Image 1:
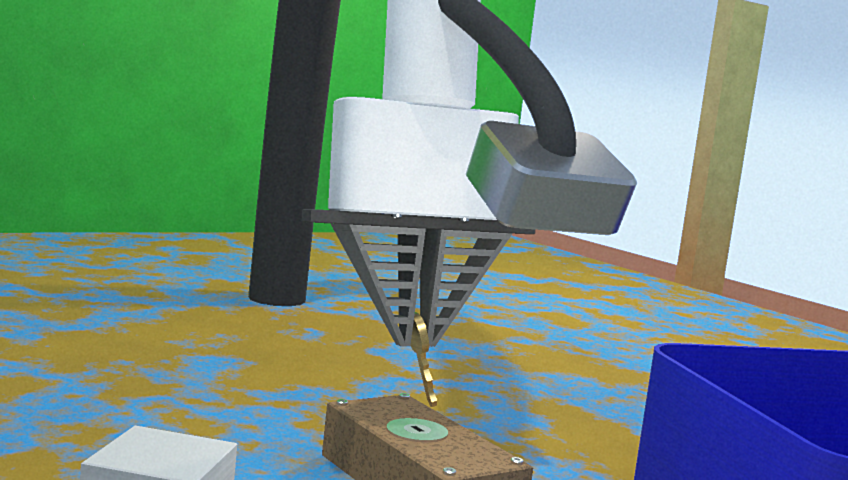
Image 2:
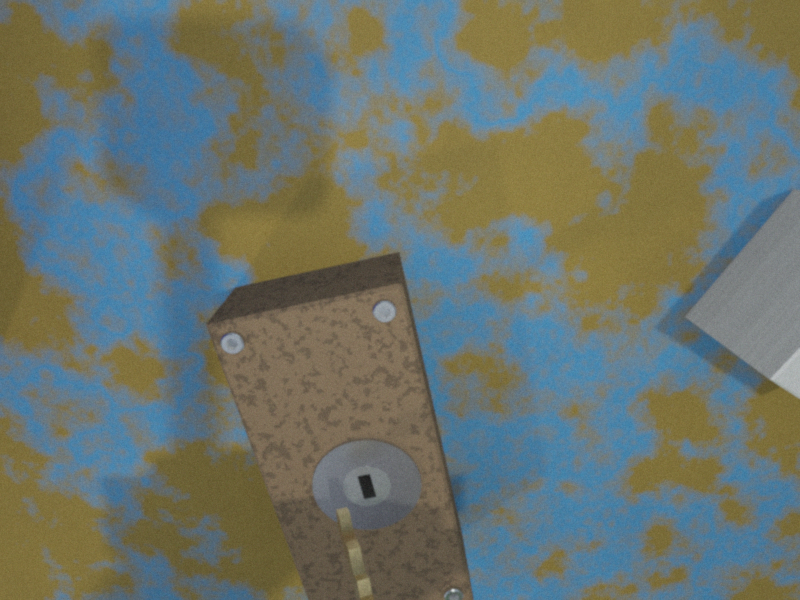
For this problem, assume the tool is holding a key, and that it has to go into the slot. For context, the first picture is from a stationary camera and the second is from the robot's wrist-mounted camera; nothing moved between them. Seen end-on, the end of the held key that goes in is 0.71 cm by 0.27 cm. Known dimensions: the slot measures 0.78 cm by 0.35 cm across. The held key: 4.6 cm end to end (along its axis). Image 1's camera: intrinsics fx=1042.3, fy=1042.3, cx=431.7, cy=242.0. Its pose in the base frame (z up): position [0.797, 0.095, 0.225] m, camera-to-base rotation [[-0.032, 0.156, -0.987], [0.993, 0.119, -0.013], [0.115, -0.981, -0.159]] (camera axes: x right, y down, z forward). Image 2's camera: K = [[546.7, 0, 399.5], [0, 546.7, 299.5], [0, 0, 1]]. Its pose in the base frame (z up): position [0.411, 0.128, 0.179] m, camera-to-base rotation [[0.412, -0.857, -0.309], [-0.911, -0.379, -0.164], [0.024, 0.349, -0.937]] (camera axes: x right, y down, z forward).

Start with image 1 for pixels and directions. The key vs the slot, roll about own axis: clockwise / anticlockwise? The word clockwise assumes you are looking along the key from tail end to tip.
clockwise
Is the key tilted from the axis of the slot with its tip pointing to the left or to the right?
right
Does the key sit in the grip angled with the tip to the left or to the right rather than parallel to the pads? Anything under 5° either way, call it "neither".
right
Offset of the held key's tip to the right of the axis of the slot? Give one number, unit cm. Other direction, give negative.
0.6
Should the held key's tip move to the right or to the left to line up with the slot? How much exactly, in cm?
left, 0.6 cm
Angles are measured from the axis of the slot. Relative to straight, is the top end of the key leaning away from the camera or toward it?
It leans 2 degrees away from the camera.
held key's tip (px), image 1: [433, 406]
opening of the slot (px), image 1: [417, 428]
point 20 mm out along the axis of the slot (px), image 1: [422, 388]
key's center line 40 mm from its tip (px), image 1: [414, 325]
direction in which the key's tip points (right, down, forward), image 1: [0.22, 0.97, 0.10]
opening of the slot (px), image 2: [366, 486]
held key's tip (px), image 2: [341, 511]
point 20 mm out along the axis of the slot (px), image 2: [364, 542]
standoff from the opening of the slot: 1.2 cm
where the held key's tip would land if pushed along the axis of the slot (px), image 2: [344, 479]
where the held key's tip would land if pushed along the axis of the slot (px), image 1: [430, 430]
